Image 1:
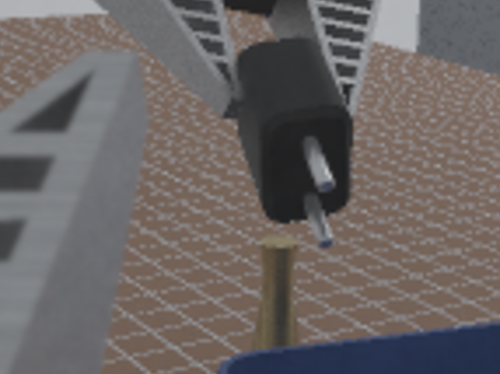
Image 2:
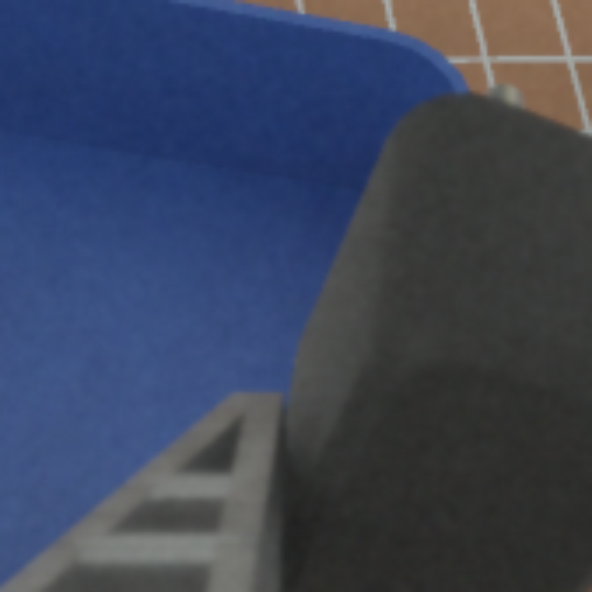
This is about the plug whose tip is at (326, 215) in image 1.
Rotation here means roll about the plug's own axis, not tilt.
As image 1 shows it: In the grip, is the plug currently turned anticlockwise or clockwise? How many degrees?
Anticlockwise, 22 deg
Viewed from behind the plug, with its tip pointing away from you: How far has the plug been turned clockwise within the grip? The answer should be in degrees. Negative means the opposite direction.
22
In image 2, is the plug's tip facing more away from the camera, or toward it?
Away
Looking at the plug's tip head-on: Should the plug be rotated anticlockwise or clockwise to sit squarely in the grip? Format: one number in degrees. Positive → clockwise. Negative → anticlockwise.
22
